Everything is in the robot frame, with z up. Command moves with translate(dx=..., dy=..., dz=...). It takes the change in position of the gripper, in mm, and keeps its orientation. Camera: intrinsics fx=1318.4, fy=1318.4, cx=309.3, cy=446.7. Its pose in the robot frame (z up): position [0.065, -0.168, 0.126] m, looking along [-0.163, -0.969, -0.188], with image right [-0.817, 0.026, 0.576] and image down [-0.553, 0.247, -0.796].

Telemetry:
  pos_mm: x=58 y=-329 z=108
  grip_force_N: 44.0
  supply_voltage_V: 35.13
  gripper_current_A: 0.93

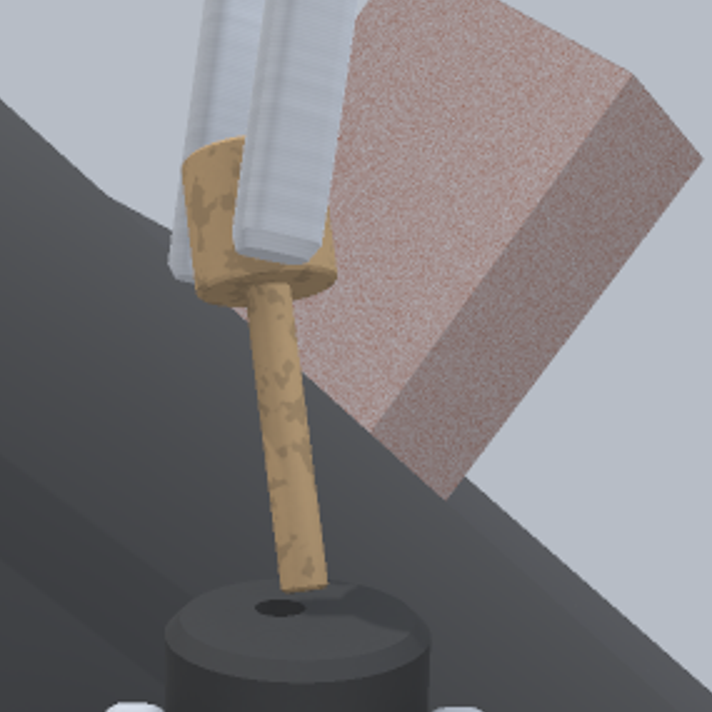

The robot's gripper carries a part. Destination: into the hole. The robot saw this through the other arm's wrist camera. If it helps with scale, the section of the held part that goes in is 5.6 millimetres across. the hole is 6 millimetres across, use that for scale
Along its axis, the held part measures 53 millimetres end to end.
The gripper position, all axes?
x=58 y=-329 z=108
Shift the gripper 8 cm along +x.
translate(dx=80, dy=0, dz=0)
